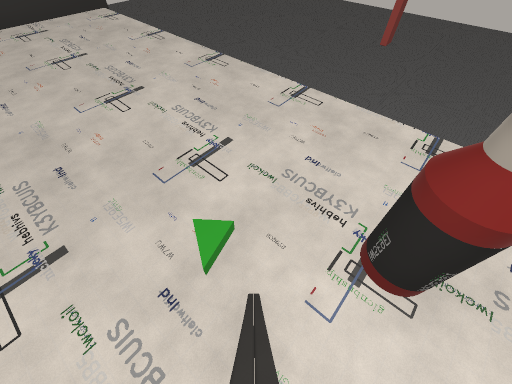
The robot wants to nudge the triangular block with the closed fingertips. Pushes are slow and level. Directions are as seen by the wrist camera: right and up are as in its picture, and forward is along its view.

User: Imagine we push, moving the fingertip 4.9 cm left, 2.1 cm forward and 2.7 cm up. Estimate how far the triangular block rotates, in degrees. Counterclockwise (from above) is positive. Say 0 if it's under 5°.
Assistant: -37

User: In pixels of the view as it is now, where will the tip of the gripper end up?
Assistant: [195, 252]

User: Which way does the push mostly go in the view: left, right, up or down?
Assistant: left

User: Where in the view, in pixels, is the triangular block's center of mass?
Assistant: [211, 238]
